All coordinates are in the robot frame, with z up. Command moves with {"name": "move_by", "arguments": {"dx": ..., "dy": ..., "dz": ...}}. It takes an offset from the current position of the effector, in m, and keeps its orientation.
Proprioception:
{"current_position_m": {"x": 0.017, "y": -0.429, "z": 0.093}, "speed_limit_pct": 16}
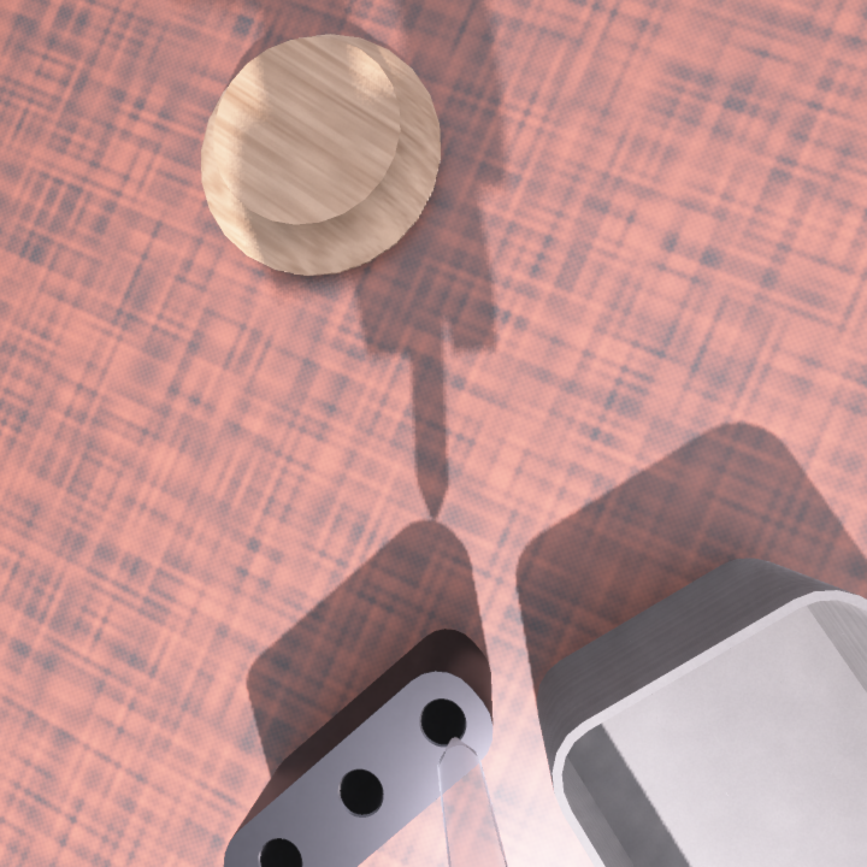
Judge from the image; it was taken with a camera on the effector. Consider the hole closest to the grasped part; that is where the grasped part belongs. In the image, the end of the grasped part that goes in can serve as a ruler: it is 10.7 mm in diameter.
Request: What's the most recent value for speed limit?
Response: 16%
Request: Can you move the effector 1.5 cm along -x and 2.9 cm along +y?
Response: {"name": "move_by", "arguments": {"dx": -0.015, "dy": 0.029, "dz": 0.000}}
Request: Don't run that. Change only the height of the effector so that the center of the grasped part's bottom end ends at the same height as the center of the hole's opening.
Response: {"name": "move_by", "arguments": {"dx": 0.000, "dy": 0.000, "dz": -0.012}}
